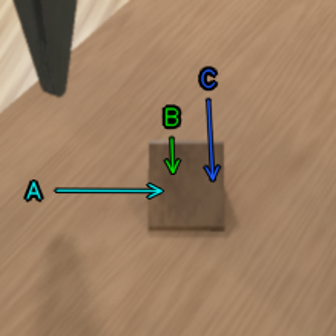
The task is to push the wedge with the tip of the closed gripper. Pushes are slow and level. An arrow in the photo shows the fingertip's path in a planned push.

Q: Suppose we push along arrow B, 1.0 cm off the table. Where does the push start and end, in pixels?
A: From [171, 138] to [172, 172]

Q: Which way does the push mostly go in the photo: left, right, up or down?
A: down

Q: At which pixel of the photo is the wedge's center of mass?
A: [185, 184]

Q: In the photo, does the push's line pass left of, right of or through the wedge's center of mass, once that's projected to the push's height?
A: Left of it

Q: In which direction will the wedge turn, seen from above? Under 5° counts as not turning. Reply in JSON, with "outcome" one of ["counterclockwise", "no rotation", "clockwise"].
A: {"outcome": "counterclockwise"}
